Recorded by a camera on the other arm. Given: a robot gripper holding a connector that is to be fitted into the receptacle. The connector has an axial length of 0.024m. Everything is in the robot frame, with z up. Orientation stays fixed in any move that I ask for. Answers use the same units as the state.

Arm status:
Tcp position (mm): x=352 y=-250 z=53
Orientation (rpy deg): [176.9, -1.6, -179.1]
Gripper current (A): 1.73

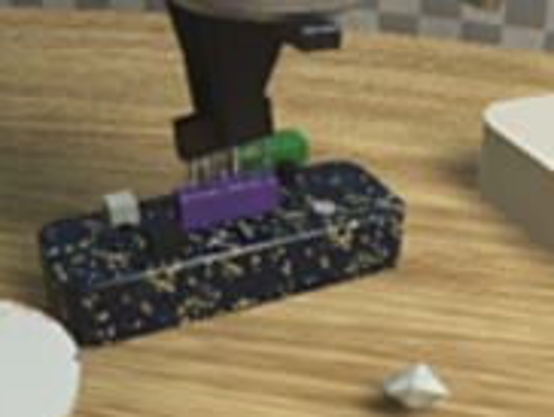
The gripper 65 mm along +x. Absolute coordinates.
x=417 y=-250 z=53
